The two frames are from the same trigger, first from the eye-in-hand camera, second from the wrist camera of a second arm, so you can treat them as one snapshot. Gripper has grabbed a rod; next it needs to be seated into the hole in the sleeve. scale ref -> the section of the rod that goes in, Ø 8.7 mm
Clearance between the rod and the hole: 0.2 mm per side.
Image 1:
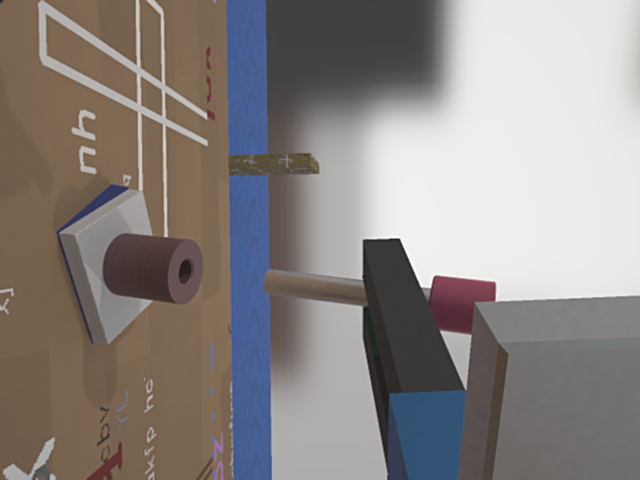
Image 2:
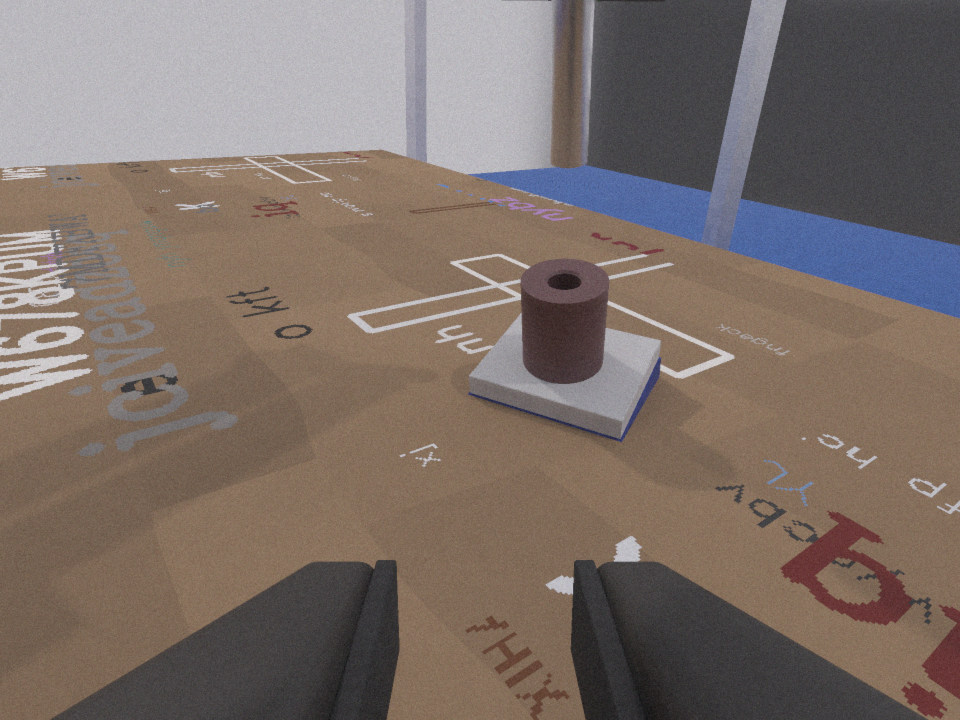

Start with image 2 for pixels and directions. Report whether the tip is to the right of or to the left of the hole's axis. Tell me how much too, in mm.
0.3 mm right
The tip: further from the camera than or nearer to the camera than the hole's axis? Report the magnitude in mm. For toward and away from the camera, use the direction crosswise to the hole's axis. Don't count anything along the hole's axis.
0.6 mm further
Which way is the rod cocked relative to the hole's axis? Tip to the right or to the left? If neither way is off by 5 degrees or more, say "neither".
neither
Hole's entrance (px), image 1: [186, 272]
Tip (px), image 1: [268, 281]
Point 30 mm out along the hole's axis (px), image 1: [263, 281]
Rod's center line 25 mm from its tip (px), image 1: [338, 290]
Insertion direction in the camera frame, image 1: [-0.95, -0.09, 0.29]
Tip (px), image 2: [568, 161]
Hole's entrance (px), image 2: [564, 279]
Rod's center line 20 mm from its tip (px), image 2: [571, 69]
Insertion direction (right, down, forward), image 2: [0.07, 0.79, 0.61]
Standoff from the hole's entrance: 31.8 mm
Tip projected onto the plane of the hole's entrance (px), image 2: [565, 278]
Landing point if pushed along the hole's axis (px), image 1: [187, 271]
